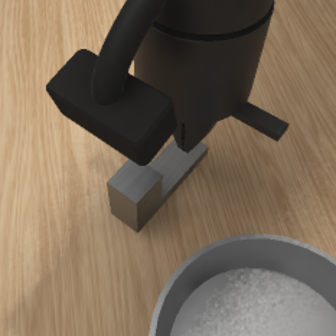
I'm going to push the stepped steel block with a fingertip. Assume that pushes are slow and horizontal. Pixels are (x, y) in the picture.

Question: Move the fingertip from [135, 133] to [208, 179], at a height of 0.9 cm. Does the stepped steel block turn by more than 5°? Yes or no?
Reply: Yes
